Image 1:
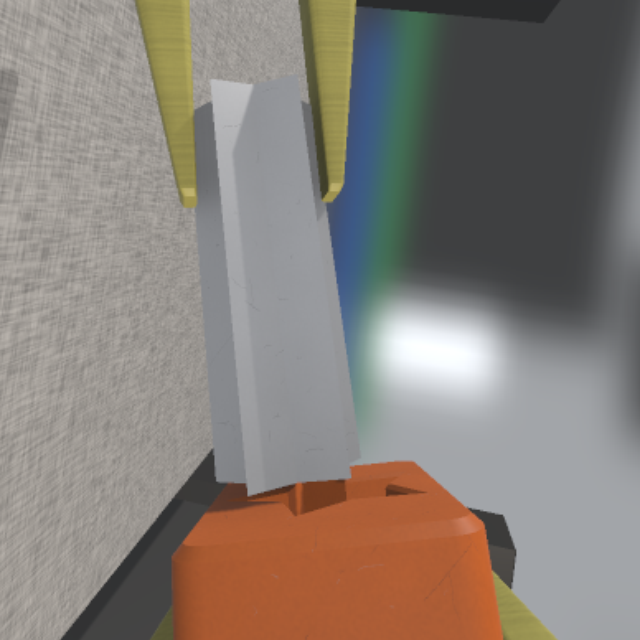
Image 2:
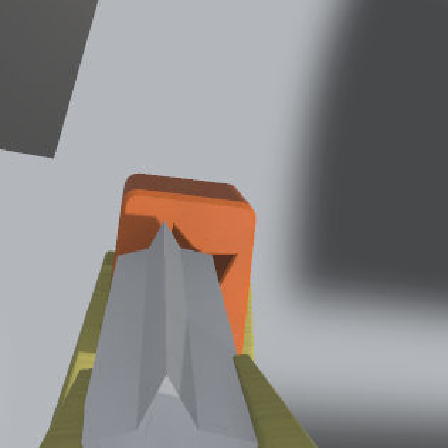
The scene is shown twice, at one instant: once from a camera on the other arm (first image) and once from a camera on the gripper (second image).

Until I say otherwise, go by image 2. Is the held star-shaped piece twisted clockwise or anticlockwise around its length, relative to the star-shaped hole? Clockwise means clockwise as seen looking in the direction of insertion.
Clockwise
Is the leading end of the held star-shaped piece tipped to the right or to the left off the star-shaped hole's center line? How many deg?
Right, 2 deg
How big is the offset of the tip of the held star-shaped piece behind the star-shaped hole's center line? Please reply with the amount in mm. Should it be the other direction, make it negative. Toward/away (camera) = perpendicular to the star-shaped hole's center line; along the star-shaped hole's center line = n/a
-7.8
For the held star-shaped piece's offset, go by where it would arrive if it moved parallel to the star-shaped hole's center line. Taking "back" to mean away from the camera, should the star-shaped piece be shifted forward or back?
back
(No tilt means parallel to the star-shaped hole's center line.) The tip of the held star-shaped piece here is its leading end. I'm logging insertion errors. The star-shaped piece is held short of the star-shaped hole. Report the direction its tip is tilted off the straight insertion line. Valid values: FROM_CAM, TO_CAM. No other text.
TO_CAM
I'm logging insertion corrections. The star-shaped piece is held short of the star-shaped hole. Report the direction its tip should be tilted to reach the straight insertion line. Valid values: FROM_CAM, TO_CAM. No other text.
FROM_CAM
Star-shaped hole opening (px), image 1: (330, 489)
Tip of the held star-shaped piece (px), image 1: (292, 474)
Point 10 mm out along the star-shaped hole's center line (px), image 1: (325, 442)
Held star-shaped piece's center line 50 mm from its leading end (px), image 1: (270, 267)
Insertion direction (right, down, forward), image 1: [0.10, 0.95, -0.30]
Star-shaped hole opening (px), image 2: (184, 285)
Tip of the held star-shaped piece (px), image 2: (165, 270)
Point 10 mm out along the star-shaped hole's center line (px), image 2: (186, 295)
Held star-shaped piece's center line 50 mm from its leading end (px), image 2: (166, 342)
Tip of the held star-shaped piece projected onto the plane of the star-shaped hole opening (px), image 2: (164, 267)
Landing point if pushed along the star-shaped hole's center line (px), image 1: (293, 489)
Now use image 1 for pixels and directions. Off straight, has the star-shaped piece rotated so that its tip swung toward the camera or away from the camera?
Away from the camera
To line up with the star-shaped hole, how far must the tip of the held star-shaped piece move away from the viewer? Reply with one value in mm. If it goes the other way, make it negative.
-5.7
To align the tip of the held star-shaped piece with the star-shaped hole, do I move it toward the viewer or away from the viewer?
Toward
